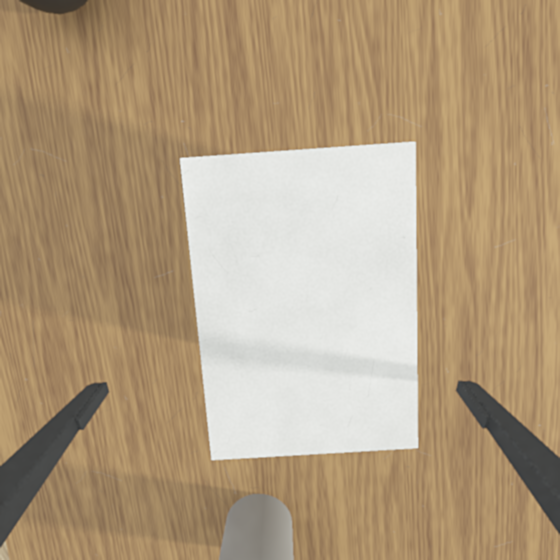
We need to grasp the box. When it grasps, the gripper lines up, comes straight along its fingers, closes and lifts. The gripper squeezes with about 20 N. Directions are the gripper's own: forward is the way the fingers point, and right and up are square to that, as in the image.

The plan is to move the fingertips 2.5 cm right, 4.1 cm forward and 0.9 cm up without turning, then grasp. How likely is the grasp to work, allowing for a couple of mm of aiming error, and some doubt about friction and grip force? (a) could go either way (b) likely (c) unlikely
b
